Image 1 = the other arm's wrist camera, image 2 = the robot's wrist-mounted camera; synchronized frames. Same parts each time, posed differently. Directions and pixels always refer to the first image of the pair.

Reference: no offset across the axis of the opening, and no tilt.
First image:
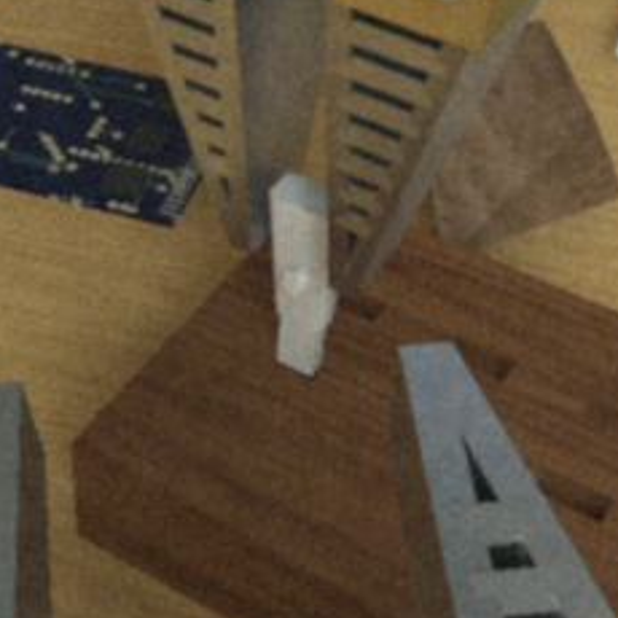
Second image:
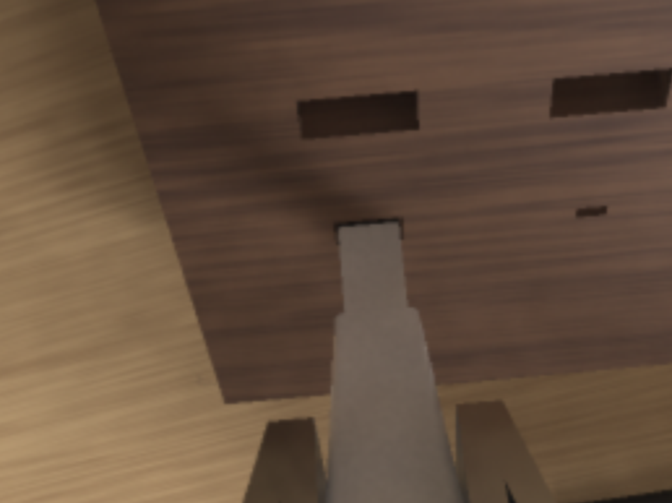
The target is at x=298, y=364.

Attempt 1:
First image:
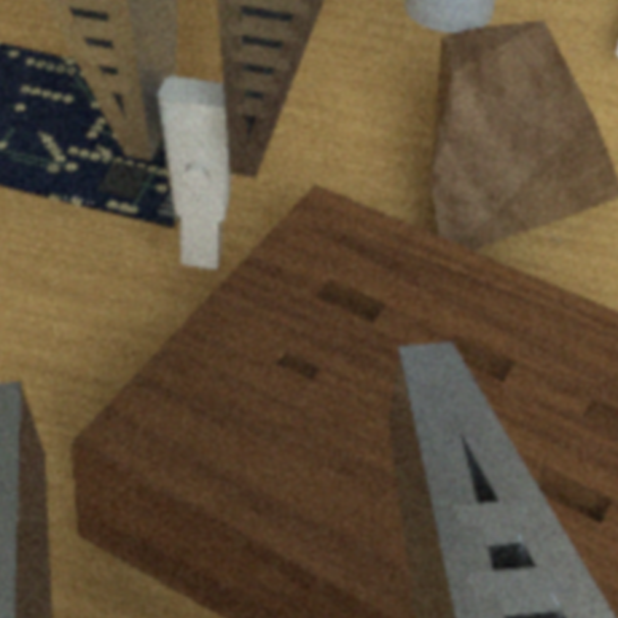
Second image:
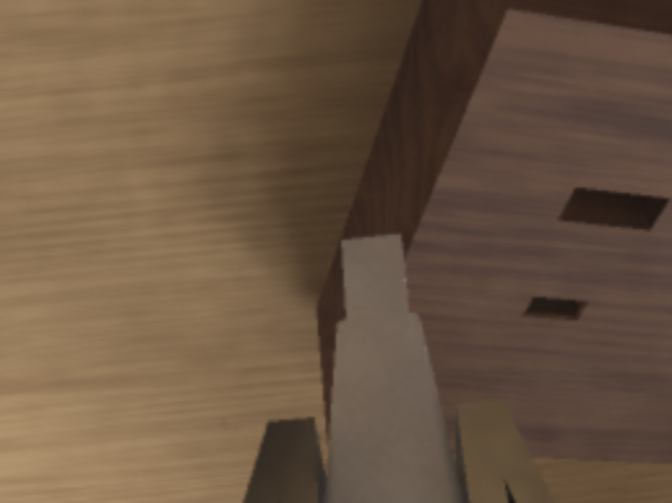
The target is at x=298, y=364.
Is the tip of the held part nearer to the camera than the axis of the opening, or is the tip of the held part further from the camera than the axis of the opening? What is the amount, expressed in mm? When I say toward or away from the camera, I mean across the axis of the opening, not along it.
20.3 mm further
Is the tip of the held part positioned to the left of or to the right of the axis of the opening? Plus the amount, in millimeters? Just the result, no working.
16.6 mm left
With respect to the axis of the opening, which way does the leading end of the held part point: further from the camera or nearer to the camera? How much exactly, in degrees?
1° nearer
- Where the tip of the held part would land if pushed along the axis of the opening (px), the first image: x=201, y=268

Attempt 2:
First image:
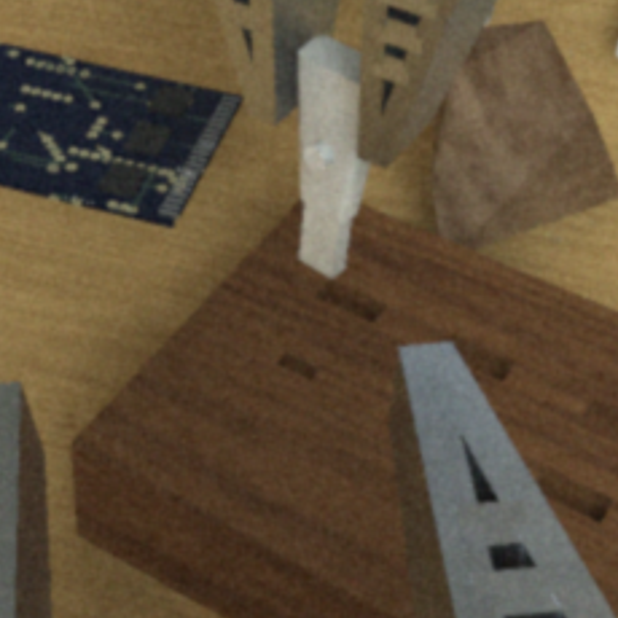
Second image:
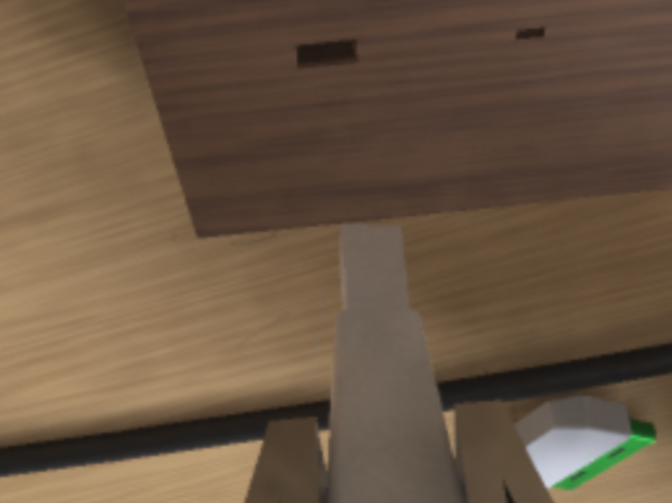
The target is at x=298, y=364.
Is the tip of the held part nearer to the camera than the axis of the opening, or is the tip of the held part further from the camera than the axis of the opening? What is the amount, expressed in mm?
2.1 mm nearer
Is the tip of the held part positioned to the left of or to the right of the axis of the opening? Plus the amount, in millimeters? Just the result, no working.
1.9 mm right
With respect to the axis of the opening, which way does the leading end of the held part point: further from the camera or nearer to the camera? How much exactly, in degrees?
3° nearer
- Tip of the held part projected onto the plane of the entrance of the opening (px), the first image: x=309, y=375

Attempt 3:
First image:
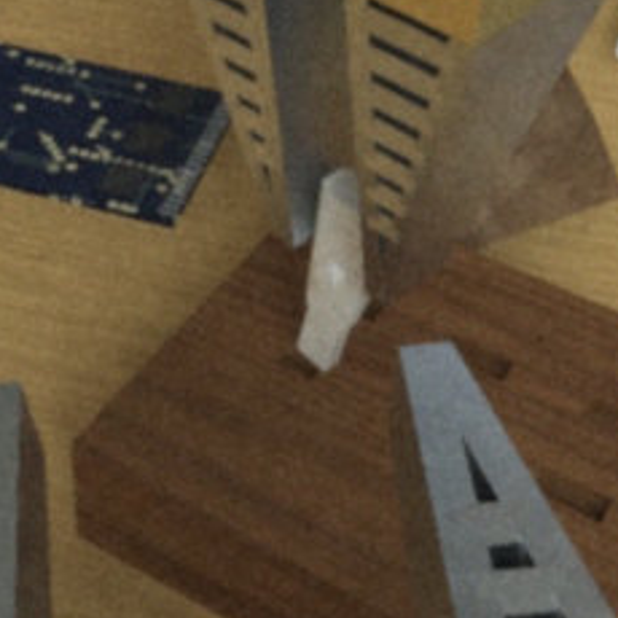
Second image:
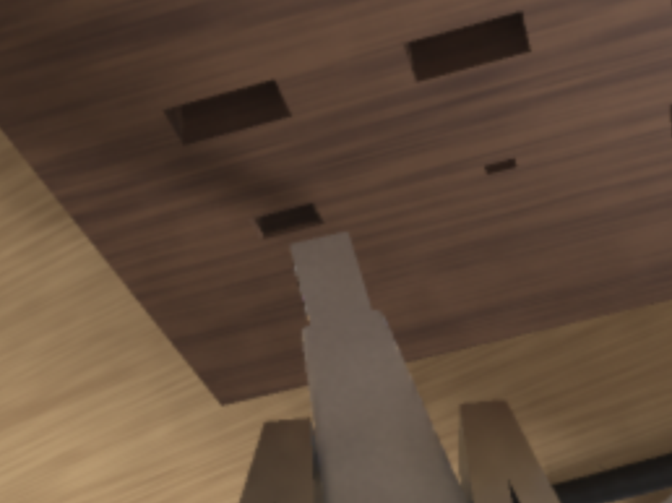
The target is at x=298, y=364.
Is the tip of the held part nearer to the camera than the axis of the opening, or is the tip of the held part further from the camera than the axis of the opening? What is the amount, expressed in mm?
1.6 mm nearer
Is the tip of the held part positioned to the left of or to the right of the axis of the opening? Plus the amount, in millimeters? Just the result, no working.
2.7 mm right
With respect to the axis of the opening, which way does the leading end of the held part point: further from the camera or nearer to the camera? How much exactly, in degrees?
3° further
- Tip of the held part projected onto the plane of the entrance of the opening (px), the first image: x=315, y=373

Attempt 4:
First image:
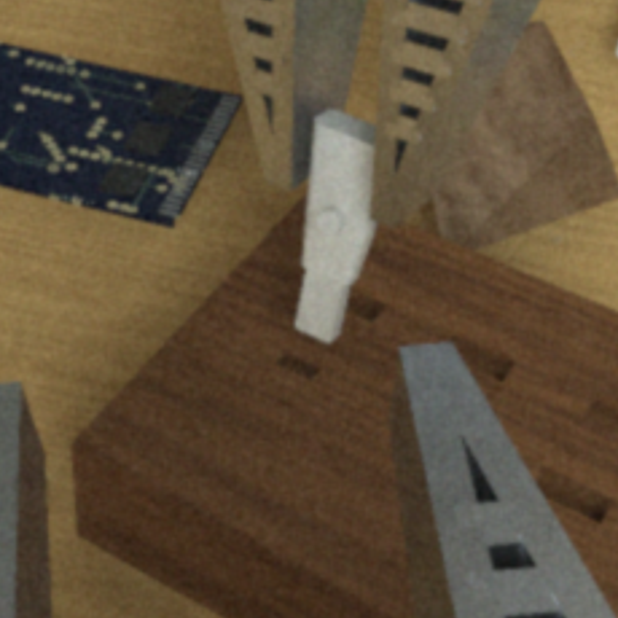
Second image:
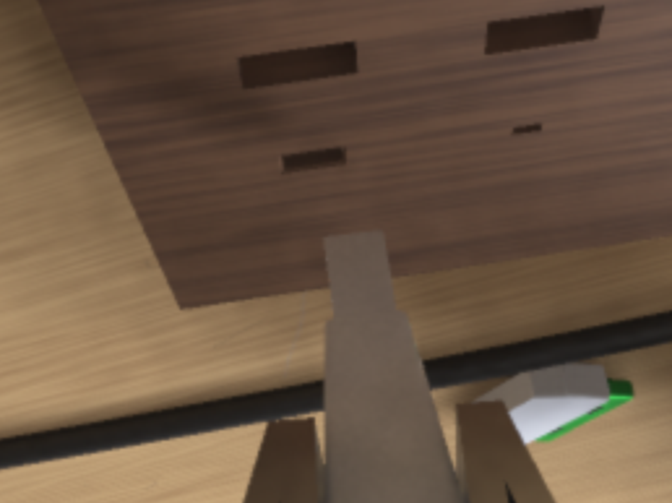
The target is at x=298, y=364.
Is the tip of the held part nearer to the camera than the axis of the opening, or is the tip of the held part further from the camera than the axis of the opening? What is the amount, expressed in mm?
2.0 mm nearer
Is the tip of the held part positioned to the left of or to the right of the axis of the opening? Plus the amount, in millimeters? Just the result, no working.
2.2 mm right
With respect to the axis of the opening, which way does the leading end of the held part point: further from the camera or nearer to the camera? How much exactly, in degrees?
13° nearer
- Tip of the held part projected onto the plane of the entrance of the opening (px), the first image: x=311, y=375

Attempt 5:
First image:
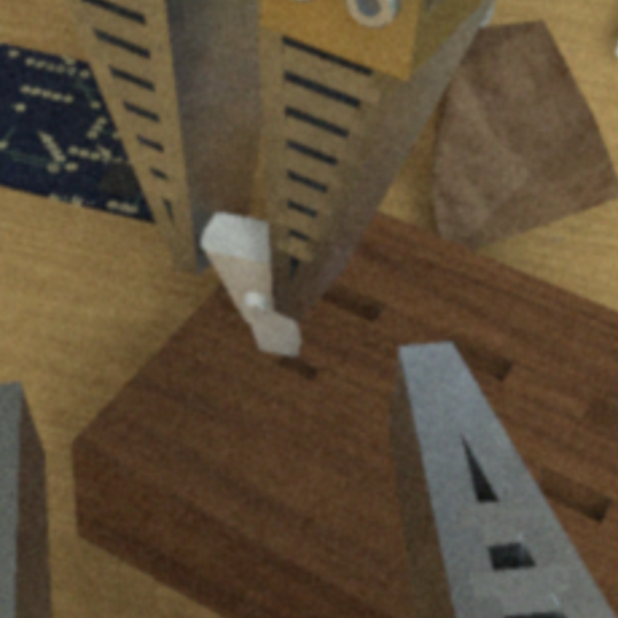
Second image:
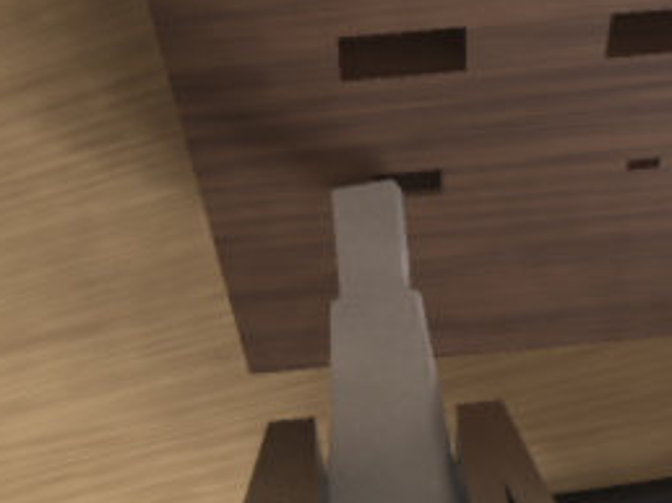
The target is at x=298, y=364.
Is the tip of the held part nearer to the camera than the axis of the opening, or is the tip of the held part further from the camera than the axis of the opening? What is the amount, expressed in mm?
2.8 mm further
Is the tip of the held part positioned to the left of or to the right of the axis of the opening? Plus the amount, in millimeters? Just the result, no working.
3.1 mm left
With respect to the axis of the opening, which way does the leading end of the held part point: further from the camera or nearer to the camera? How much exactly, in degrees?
19° further
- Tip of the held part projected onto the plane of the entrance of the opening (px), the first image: x=280, y=349
